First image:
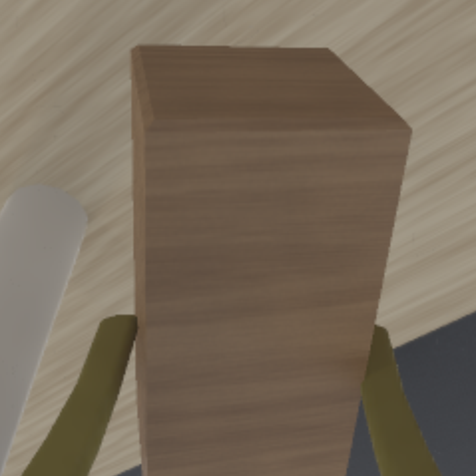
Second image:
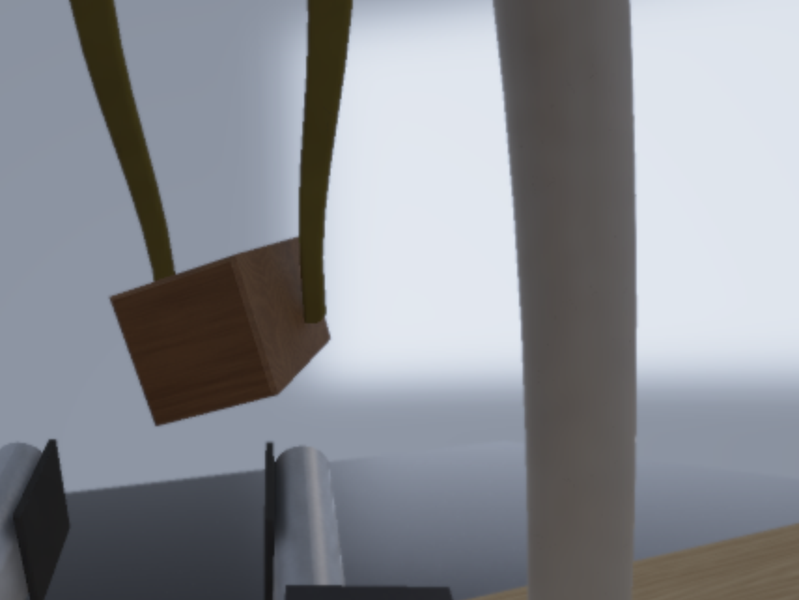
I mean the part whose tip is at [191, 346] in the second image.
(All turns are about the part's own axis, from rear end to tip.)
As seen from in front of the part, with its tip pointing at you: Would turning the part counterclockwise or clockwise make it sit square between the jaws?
clockwise

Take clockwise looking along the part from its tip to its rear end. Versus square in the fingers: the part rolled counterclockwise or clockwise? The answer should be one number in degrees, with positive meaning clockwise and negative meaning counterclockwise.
-13

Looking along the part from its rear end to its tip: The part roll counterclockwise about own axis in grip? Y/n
no

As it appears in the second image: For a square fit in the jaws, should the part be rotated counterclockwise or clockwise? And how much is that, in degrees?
clockwise, 13°
